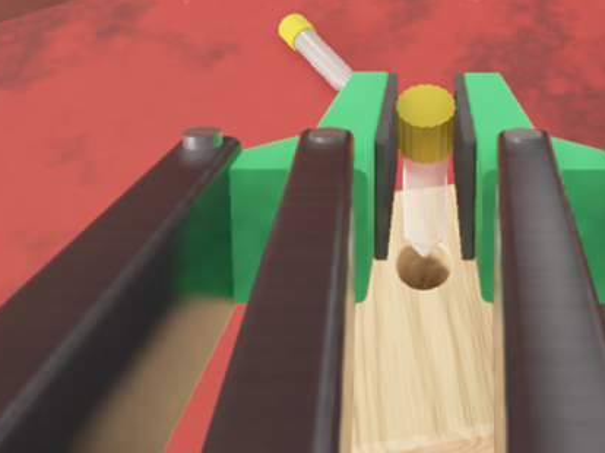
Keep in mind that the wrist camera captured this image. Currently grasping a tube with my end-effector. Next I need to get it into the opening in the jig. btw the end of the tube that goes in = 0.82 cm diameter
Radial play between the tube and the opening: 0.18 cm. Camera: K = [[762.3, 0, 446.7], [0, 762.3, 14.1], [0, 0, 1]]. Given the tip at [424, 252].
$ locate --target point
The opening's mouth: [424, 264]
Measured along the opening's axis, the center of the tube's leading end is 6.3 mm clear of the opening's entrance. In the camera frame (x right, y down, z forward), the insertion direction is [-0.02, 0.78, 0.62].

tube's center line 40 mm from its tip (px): [425, 116]
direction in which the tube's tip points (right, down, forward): [-0.02, 0.78, 0.62]
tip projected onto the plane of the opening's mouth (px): [424, 269]
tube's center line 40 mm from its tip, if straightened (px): [425, 116]
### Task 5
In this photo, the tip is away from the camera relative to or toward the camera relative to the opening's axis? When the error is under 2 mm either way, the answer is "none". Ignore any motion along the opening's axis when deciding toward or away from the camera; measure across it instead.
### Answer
none
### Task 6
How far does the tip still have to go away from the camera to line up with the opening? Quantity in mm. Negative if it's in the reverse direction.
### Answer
1.3
